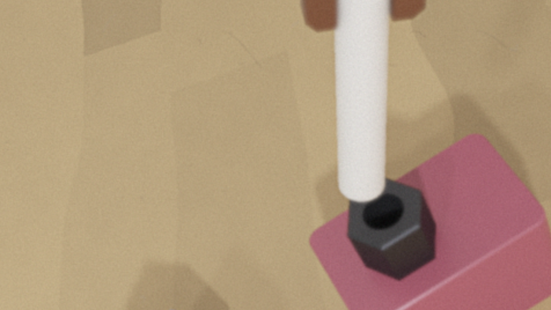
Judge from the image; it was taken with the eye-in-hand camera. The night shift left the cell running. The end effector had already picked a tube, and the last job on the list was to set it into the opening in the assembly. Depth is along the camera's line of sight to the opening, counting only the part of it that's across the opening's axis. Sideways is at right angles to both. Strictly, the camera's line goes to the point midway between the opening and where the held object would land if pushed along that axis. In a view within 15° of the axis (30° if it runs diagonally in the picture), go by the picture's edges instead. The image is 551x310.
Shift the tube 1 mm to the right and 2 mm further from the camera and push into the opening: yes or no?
No. Tilt the tube's rear end 18° to the left, pivoting on its tip. Then make that move, and guide it straight in.
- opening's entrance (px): [383, 211]
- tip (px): [361, 183]
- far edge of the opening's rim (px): [375, 196]
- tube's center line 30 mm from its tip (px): [361, 51]
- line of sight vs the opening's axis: 37°
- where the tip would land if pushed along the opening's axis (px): [381, 220]
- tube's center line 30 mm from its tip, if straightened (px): [301, 70]
